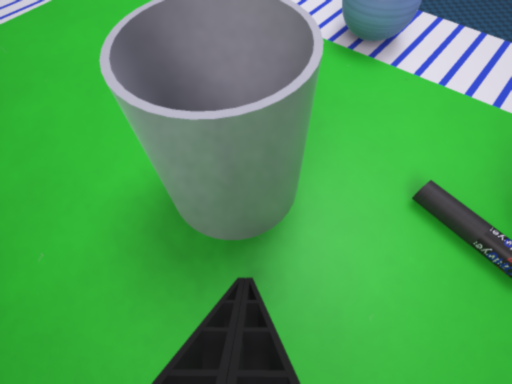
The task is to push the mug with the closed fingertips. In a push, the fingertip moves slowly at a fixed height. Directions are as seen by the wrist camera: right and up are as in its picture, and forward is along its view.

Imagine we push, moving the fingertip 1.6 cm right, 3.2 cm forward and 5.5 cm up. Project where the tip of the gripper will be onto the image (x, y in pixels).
[271, 188]

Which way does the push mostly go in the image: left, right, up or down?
up

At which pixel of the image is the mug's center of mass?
[233, 132]

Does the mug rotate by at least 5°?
Yes.
